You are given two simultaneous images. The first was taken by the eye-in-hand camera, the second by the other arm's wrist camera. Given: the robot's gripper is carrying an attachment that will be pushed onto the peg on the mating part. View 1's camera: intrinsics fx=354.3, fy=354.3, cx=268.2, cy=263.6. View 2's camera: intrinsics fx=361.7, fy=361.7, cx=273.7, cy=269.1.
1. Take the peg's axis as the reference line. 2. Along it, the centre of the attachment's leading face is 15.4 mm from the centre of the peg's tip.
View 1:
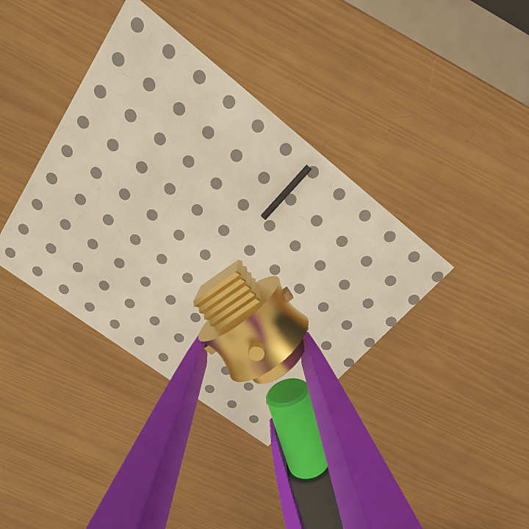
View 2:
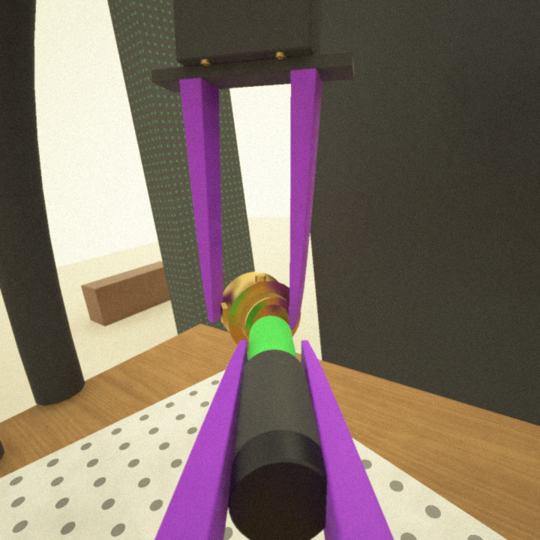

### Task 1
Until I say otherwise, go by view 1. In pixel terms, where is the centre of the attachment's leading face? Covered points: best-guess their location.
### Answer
[279, 359]
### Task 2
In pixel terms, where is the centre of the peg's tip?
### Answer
[286, 390]
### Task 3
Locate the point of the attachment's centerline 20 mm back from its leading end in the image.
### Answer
[252, 324]
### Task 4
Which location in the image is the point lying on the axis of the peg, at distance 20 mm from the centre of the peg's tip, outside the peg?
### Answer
[274, 350]
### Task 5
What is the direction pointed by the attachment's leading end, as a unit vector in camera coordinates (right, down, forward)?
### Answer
[0.57, 0.79, 0.22]
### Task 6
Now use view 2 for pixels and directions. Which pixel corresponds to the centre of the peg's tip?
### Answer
[270, 334]
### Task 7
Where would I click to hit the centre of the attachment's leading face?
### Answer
[271, 323]
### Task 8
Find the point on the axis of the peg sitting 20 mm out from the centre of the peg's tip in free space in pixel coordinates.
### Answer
[269, 319]
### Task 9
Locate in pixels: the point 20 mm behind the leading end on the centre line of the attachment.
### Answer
[259, 311]
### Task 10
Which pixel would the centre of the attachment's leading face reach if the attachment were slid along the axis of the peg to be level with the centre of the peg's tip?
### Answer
[272, 335]
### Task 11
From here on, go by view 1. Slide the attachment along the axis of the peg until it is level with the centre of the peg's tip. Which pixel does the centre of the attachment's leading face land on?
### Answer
[288, 389]
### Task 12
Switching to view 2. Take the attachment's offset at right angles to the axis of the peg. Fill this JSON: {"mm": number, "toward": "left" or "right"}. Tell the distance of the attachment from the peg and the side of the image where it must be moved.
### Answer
{"mm": 0.8, "toward": "left"}
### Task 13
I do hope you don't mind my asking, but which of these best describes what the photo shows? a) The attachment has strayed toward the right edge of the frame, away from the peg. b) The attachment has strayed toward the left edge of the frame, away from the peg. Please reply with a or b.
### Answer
a
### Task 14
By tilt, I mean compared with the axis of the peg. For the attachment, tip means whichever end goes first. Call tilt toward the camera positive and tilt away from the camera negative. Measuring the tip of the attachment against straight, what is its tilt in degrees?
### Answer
-1.7°
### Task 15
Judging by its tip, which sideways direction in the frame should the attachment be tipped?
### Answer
Left
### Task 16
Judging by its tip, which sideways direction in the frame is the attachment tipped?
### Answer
Right
